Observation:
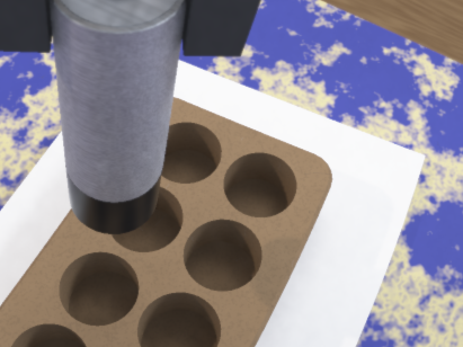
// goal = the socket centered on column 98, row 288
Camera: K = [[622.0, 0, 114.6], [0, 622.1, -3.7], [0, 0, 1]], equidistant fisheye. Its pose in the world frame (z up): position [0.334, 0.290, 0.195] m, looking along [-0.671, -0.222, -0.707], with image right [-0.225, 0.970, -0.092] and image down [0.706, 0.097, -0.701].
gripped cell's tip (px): (113, 194)
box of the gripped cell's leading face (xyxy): [69, 157, 157, 234]
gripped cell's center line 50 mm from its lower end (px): (116, 63)
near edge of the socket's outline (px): (108, 324)
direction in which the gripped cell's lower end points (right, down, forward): [-0.01, 0.71, 0.71]
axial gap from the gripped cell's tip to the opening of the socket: 36 mm
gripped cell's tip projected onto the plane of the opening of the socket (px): (125, 249)

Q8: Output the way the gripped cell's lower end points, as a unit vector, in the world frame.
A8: [0.03, -0.10, -0.99]

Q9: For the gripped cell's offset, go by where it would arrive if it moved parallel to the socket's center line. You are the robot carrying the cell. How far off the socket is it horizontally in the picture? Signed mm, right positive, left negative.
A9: +10 mm

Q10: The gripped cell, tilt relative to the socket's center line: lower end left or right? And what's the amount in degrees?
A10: left, 6 deg

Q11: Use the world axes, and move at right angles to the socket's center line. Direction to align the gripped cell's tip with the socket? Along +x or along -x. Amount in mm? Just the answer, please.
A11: +x, 13 mm

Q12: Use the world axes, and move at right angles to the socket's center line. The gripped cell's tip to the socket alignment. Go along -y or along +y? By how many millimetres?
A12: -y, 5 mm

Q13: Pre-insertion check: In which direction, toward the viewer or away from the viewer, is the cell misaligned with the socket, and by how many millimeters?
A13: Away from the viewer, 9 mm

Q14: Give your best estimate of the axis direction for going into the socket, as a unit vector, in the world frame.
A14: [0.00, 0.00, -1.00]
